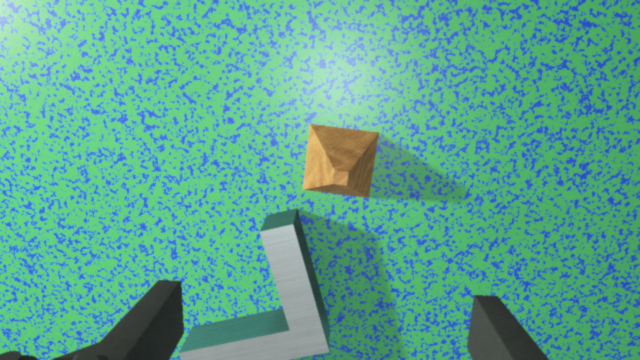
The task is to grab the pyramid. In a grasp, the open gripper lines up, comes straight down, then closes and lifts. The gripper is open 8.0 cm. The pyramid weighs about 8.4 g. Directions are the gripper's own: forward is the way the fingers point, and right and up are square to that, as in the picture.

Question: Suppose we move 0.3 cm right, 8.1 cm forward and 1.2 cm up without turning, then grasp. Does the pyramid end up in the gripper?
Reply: Yes
